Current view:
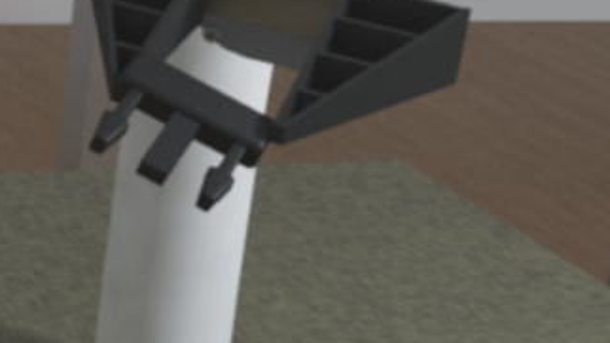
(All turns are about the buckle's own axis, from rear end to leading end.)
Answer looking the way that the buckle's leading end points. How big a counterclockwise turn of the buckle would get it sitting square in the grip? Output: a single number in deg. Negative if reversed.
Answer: -15

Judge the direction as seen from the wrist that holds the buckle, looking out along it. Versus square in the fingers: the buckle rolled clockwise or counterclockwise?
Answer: Counterclockwise

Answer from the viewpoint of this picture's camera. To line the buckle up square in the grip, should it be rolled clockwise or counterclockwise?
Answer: Counterclockwise

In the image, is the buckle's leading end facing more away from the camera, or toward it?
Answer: Toward
